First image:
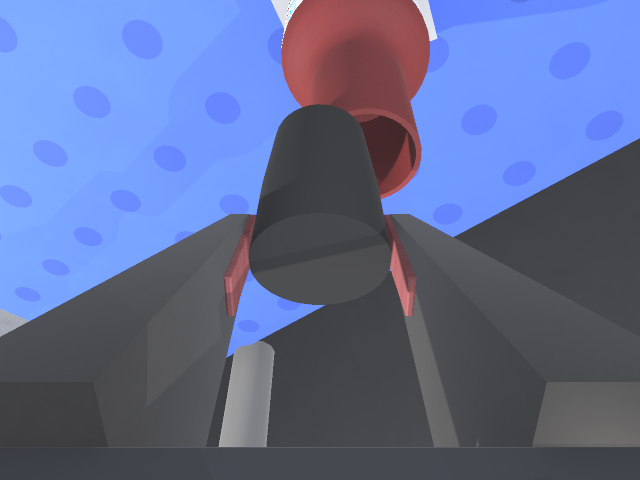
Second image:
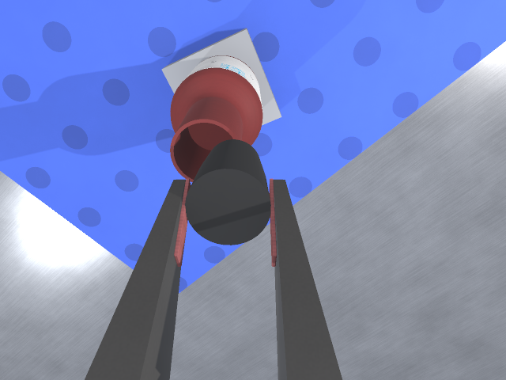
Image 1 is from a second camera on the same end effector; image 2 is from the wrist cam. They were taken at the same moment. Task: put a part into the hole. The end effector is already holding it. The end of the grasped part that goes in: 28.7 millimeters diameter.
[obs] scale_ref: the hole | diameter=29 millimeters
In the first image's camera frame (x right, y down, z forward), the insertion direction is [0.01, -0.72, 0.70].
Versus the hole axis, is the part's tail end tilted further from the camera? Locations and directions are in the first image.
yes
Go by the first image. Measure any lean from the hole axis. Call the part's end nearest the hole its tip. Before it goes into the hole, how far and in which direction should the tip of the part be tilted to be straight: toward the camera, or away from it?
2° away from the camera
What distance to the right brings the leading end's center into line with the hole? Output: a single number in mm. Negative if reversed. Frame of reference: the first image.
12.3
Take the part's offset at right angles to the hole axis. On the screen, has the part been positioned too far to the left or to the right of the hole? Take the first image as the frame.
It has been positioned too far to the left.
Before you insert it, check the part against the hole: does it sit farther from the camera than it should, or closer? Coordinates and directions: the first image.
Closer
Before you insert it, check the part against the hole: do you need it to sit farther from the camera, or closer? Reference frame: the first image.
Farther
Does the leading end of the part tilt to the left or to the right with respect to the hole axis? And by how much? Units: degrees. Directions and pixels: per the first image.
0°
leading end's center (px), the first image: (319, 143)
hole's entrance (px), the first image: (364, 159)
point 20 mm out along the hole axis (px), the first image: (369, 205)
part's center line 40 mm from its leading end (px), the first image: (319, 253)
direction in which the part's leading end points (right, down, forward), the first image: [0.00, -0.74, 0.68]
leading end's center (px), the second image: (233, 165)
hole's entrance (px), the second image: (205, 153)
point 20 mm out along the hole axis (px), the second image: (200, 171)
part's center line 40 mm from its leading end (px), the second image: (228, 205)
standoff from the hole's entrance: 0.5 mm
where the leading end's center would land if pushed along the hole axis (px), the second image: (234, 164)
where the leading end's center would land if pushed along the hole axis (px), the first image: (320, 142)
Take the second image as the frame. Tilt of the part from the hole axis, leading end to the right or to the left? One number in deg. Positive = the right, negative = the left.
1
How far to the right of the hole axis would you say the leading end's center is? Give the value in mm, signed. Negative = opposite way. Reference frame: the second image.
13.6
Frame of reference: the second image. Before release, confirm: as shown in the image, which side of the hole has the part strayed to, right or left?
Right
